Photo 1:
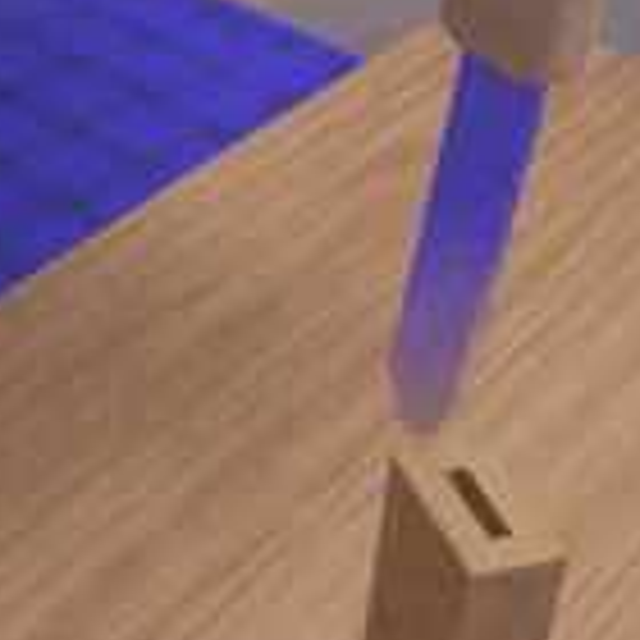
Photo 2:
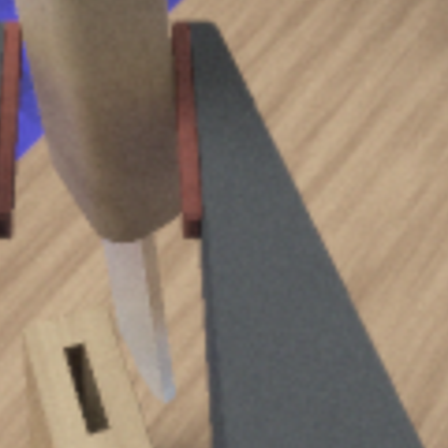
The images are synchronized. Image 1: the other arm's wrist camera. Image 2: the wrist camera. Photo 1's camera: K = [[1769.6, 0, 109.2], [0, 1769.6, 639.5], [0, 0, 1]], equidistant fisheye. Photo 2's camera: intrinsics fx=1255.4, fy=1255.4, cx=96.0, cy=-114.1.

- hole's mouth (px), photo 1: (478, 502)
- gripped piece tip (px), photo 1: (411, 428)
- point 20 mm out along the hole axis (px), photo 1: (498, 395)
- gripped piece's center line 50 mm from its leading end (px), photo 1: (490, 125)
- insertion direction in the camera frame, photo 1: [-0.01, 0.71, 0.71]
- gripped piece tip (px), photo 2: (150, 384)
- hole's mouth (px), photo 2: (85, 387)
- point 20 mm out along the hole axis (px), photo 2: (85, 329)
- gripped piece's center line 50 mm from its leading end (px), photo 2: (124, 222)
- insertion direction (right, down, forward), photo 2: [0.00, 0.74, 0.67]
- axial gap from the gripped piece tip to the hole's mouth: 10.4 mm
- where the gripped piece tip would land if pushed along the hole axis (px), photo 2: (148, 413)
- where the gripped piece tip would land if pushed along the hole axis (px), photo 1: (403, 482)
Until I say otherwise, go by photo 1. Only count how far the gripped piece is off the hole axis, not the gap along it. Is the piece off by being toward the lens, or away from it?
Away from the lens, 1.6 mm.
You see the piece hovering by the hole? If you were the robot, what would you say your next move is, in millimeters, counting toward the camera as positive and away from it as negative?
+1.6 mm
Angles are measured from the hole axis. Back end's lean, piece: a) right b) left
a
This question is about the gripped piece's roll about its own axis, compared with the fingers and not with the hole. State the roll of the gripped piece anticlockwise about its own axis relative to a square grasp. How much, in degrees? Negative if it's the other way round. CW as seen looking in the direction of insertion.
29
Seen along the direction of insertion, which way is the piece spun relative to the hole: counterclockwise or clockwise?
It's spun counterclockwise.
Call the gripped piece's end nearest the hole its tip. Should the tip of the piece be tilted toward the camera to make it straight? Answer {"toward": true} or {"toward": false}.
{"toward": false}
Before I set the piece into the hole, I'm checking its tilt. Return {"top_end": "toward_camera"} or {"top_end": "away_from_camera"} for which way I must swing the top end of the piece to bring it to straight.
{"top_end": "toward_camera"}
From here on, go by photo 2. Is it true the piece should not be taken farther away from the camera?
No
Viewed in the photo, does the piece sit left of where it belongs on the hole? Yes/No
No
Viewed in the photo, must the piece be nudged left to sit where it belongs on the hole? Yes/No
Yes
